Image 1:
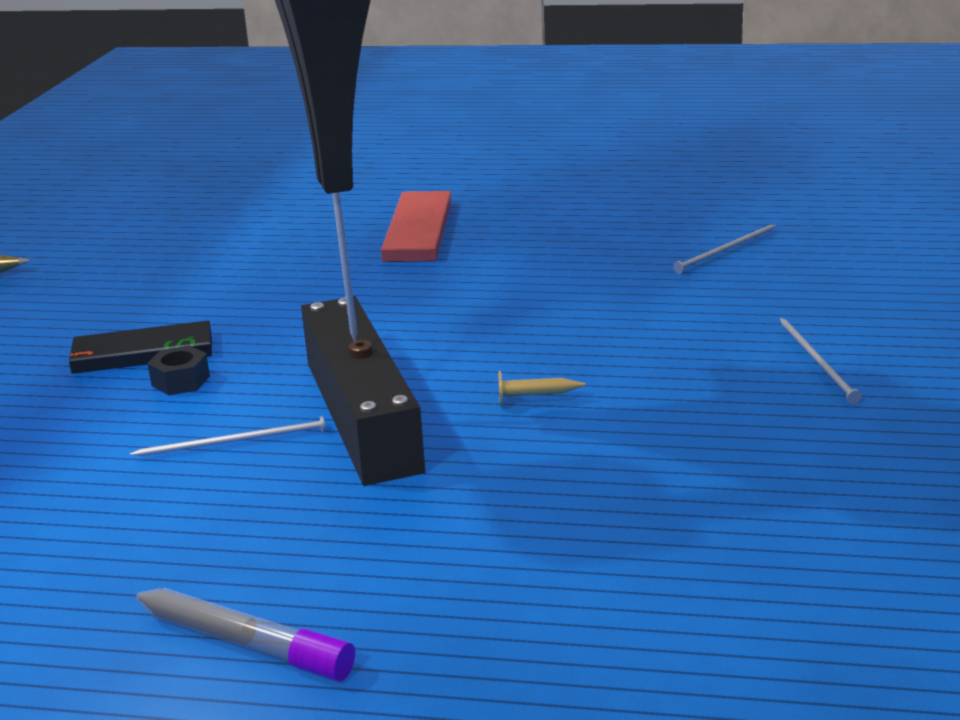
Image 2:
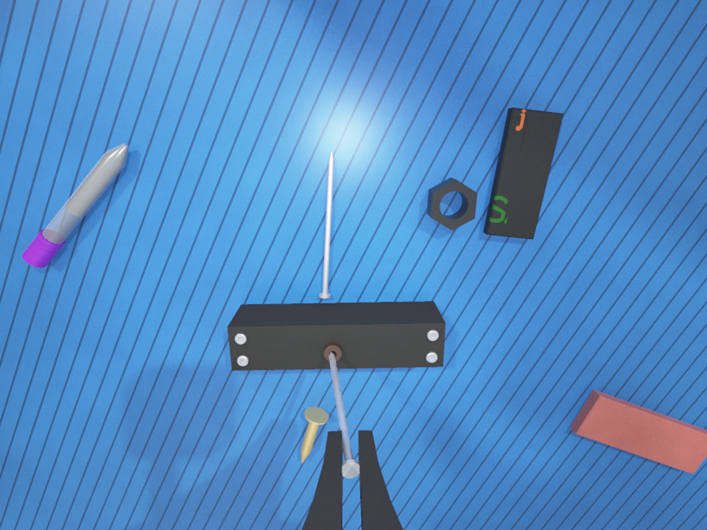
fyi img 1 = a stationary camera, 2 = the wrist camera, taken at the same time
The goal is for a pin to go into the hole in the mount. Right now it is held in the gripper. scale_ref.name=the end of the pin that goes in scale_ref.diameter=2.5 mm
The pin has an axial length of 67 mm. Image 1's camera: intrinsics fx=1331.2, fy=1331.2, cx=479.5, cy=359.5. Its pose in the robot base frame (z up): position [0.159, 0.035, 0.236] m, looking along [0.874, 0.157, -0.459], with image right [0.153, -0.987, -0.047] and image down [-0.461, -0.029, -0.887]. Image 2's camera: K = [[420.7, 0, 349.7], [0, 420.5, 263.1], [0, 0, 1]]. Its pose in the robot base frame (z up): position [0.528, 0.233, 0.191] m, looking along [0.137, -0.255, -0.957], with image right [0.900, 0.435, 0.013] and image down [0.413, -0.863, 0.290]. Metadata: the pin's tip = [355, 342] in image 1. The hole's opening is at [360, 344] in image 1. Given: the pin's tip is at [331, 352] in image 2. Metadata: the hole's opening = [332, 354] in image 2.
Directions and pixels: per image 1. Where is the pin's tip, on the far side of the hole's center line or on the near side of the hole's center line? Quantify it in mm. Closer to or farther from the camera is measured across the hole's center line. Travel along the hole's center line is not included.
Near side, 0.9 mm
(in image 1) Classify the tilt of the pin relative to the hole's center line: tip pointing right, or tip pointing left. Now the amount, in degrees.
Right, 1°
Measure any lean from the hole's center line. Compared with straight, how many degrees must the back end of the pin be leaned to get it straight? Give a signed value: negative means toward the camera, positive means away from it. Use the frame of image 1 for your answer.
-6°
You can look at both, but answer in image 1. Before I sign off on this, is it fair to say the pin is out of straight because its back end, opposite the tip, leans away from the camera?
Yes
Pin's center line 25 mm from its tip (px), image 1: [346, 274]
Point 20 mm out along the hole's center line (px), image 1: [355, 292]
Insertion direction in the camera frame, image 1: [0.05, 0.89, 0.46]
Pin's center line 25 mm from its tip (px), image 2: [336, 385]
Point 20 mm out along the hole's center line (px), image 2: [331, 380]
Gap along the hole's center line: 1.4 mm
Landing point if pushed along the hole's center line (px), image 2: [331, 350]
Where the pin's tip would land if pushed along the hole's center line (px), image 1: [355, 346]
